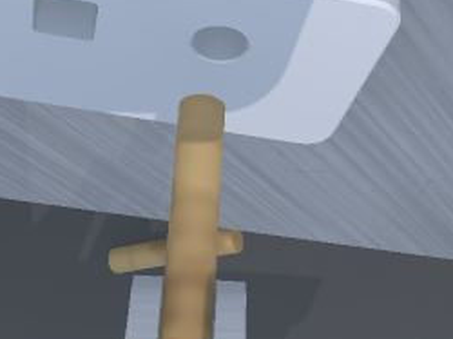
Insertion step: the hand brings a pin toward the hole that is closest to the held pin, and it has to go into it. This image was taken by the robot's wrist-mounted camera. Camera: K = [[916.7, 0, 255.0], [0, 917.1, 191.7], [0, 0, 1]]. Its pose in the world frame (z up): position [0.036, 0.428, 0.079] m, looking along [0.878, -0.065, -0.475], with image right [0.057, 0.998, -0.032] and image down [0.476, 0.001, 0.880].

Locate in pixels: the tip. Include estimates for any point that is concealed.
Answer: (202, 107)
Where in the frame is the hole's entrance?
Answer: (219, 45)
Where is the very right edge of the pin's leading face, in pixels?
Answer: (225, 108)
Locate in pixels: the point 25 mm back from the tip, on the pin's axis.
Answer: (187, 319)
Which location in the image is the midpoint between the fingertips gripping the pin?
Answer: (189, 284)
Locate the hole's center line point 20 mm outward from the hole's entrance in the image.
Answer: (209, 202)
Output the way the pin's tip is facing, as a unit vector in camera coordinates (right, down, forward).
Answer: [0.03, -0.88, 0.47]
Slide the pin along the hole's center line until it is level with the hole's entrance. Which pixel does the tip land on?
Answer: (205, 57)
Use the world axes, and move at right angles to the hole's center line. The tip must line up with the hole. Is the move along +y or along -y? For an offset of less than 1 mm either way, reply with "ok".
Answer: +y
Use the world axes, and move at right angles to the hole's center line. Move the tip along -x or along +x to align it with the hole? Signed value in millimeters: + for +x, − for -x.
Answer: -2
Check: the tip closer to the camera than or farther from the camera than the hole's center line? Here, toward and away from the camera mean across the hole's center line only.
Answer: farther
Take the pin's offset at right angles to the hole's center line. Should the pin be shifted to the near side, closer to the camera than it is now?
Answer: Yes
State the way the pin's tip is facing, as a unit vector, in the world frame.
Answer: [0.00, 0.00, -1.00]
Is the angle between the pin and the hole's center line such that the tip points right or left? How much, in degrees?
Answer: 0°
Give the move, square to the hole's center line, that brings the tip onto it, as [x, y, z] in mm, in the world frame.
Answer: [-2.3, 1.8, 0.0]
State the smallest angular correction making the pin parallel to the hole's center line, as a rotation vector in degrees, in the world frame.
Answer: [0, 0, 0]
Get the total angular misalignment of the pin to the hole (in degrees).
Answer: 0°
